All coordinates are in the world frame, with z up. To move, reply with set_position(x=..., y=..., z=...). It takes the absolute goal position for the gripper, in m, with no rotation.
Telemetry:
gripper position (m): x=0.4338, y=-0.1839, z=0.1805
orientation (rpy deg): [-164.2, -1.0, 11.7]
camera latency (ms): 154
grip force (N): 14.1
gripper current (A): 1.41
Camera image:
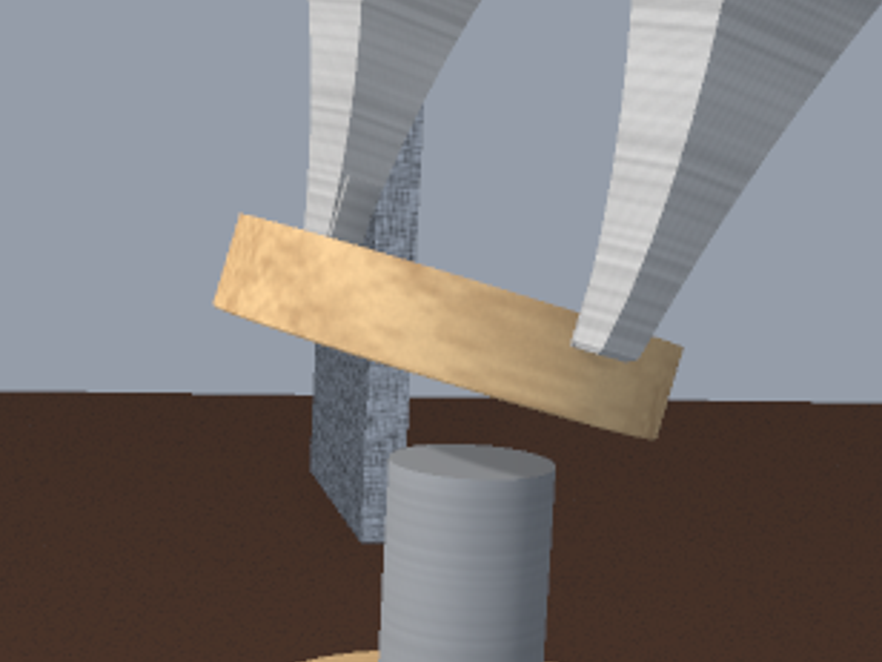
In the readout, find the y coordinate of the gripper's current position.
-0.1839
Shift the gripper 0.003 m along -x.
set_position(x=0.4308, y=-0.1839, z=0.1805)
